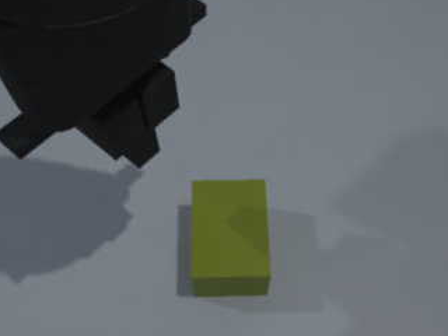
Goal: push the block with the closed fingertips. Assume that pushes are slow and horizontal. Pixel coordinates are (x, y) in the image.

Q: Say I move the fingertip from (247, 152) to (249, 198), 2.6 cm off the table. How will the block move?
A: It slides, and turns clockwise by about 20° (seen from above).
